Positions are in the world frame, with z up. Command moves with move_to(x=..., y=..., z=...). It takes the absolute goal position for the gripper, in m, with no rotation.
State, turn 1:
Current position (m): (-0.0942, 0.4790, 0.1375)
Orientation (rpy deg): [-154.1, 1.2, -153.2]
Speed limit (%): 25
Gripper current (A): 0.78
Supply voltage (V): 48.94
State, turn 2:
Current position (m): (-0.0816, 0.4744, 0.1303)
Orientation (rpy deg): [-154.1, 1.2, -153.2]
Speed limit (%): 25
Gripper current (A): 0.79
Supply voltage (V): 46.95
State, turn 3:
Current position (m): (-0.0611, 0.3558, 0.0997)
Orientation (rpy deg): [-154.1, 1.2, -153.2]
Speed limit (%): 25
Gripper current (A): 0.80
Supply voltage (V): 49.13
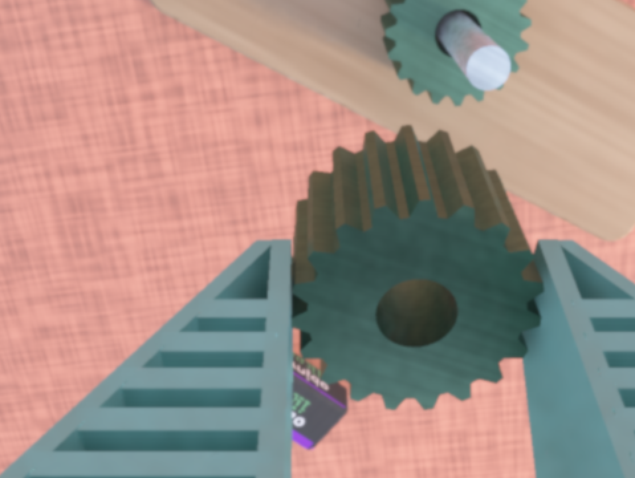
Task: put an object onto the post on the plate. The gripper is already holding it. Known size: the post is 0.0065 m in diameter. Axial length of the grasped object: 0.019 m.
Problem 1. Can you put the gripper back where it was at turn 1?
move_to(x=-0.0942, y=0.4790, z=0.1375)
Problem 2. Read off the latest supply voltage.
49.13 V
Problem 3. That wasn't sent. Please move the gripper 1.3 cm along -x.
move_to(x=-0.0741, y=0.3558, z=0.0997)
